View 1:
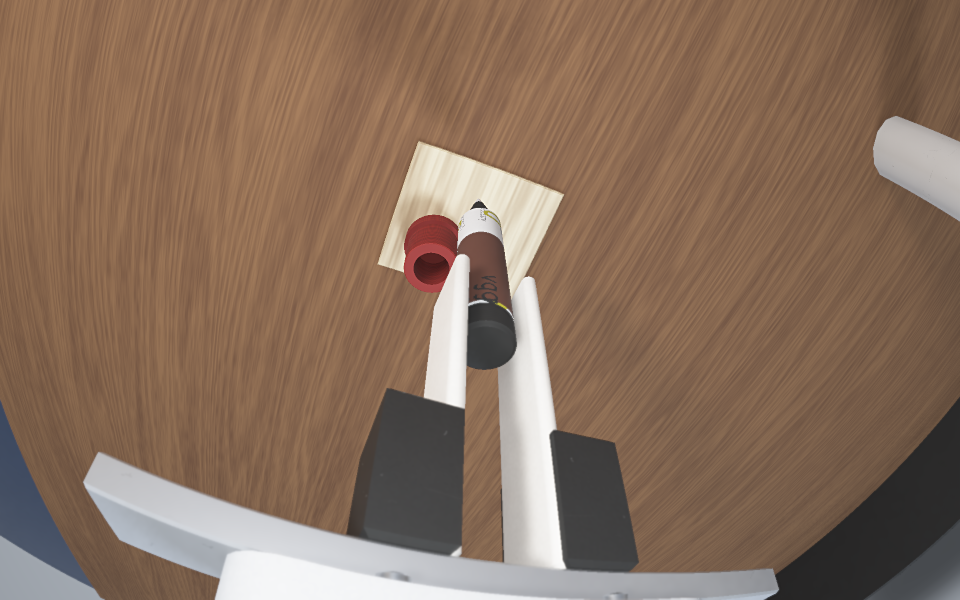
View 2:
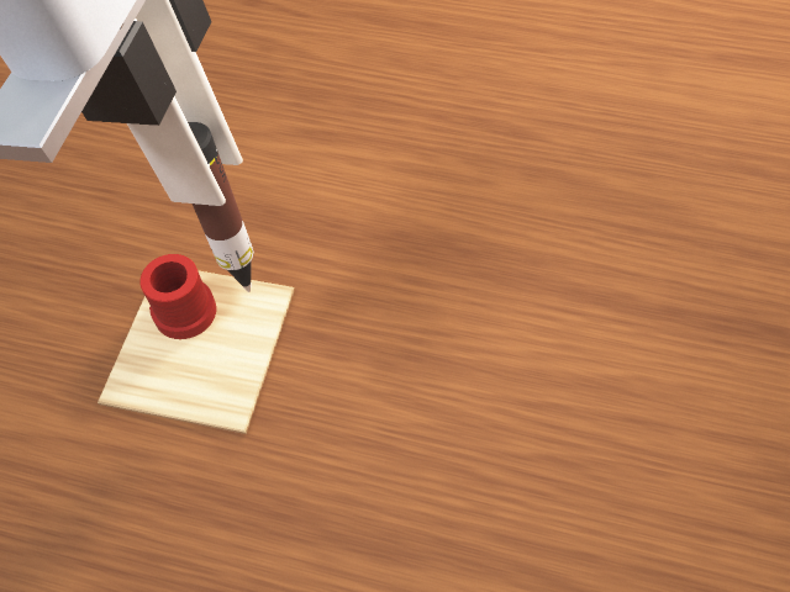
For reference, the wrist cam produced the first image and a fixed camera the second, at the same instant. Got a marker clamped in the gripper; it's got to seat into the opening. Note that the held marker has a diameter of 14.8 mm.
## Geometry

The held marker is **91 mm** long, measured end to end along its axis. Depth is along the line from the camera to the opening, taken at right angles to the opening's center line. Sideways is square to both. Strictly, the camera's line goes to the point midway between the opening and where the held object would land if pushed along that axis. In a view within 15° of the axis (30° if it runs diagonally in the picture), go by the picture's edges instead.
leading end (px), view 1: [478, 200]
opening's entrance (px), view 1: [431, 269]
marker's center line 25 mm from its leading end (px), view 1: [479, 226]
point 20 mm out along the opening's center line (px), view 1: [429, 291]
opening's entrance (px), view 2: [168, 277]
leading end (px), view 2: [249, 290]
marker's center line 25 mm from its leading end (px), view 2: [235, 255]
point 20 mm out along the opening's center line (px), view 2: [156, 250]
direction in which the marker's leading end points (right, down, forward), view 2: [0.07, 0.55, 0.84]
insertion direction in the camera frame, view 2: [0.03, 0.53, 0.85]
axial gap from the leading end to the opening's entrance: 11.2 mm
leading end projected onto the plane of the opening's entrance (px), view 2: [253, 304]
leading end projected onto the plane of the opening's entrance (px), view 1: [477, 191]
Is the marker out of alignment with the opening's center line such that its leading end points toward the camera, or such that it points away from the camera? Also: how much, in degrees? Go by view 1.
2° toward
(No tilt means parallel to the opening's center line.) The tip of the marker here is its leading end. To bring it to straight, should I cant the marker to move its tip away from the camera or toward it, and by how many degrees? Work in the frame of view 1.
Tip away from the camera, 2°
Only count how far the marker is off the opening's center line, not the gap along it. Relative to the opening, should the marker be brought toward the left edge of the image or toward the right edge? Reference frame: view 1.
It should be brought toward the left edge.
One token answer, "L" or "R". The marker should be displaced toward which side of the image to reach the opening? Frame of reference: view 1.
L
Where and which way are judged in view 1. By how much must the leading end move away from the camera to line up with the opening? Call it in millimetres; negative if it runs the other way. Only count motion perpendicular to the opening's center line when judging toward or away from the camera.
36.7
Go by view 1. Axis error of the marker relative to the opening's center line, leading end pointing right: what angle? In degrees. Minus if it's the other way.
1
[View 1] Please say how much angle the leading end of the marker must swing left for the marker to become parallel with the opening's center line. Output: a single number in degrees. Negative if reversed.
1
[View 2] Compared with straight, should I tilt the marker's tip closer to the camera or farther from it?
Farther from the camera.
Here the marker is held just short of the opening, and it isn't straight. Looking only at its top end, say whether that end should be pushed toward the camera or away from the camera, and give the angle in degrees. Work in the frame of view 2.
Toward the camera, 2°
